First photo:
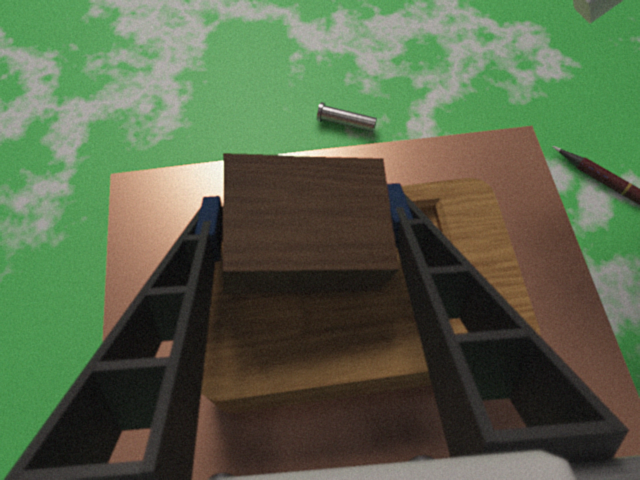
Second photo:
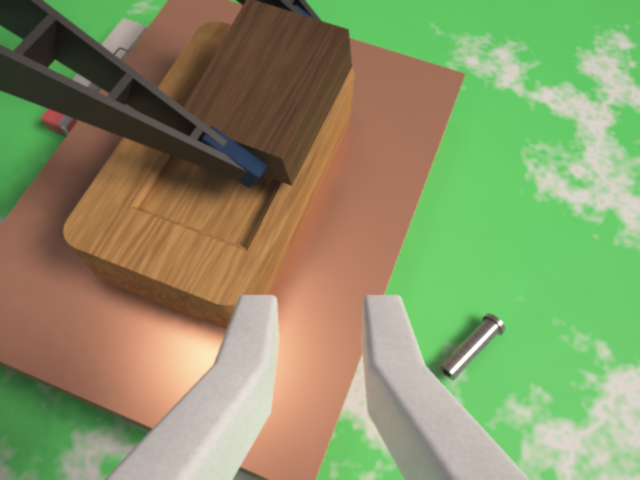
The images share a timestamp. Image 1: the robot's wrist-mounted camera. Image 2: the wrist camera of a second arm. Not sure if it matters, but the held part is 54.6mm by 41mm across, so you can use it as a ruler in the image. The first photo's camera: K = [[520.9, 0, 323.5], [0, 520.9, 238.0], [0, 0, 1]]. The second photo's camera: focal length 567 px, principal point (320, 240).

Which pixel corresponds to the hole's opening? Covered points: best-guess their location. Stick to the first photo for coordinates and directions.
(374, 262)
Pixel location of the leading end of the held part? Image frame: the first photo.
(300, 237)
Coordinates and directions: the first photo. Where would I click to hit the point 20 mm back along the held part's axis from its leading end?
(308, 213)
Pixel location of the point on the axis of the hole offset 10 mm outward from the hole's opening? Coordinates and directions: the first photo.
(377, 250)
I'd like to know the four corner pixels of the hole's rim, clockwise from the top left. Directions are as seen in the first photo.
(291, 220), (436, 202), (465, 307), (305, 329)
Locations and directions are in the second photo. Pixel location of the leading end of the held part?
(274, 107)
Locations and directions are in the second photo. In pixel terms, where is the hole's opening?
(224, 163)
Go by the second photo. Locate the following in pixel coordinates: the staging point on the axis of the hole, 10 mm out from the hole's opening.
(221, 148)
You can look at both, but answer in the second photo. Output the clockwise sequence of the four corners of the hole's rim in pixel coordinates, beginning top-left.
(207, 93), (305, 126), (244, 244), (136, 204)
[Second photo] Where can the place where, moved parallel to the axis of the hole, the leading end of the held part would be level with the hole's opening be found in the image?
(275, 121)
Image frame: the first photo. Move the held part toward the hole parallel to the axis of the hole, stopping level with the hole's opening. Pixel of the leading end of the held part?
(301, 247)
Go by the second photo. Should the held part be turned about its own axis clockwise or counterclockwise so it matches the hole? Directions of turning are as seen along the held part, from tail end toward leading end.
counterclockwise
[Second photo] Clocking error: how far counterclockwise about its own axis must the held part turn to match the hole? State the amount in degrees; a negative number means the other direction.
3
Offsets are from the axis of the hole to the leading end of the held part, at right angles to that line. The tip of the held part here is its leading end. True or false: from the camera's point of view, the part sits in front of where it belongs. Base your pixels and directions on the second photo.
False
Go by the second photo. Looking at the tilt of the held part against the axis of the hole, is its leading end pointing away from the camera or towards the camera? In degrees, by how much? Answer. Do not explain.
away, 6°
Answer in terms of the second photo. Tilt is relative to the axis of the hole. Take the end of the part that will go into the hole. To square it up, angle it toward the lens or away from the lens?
Toward the lens
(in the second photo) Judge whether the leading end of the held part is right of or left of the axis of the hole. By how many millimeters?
right, 22.0 mm
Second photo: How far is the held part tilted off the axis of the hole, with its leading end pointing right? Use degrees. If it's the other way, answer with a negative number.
9
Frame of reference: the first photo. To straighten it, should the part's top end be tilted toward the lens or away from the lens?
Away from the lens, 2 degrees.
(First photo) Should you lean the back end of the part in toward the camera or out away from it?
away
